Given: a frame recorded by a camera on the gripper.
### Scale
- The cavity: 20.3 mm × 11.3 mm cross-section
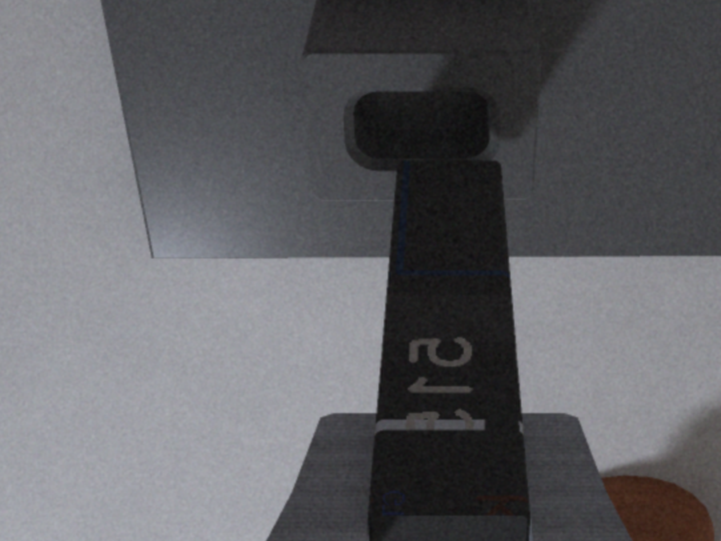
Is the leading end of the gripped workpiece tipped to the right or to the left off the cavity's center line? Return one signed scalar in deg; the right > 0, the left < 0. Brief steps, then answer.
Leading end at (449, 177)
50 mm back along its center line: (449, 425)
If it were straight, that would be at (456, 424)
The difference has a component of 6.9 px to the left
At about 9.48 px/mm, that's 6.9 / 9.48 = 0.7 mm
Its back end leans asin(0.7 / 50) = 1° that way, so its leading end points to the right
Answer: 1

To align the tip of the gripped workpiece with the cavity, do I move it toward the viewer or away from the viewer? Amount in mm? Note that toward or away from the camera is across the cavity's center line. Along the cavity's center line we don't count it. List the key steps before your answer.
Leading end at (449, 177), cavity at (422, 130)
Gap along the axis ≈ 5.3 mm
Pushed straight in, it lands at (448, 159)
Its miss has a component of 29.1 px away from the viewer
Scale that way ≈ 5.84 px/mm
Offset = 29.1 / 5.84 = 5.0 mm
Answer: Toward, 5.0 mm

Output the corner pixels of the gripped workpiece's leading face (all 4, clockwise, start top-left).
(396, 159), (501, 159), (500, 195), (397, 195)

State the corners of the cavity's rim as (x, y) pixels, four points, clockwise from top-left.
(351, 95), (491, 95), (489, 162), (355, 163)

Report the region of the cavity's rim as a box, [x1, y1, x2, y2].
[351, 95, 491, 163]

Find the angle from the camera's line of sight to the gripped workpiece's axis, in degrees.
31 degrees

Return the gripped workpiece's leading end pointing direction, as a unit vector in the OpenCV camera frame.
[0.00, -0.56, 0.83]
